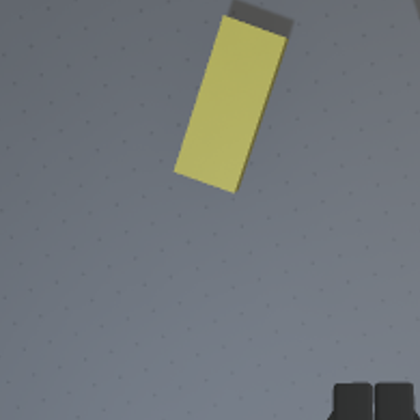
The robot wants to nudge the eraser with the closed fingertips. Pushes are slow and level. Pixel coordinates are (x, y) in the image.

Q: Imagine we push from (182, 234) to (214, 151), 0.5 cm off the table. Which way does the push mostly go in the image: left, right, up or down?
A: up

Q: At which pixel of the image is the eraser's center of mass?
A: (231, 105)

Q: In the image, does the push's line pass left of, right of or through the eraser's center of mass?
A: Through it

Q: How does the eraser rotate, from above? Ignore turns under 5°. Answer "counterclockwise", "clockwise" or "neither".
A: neither
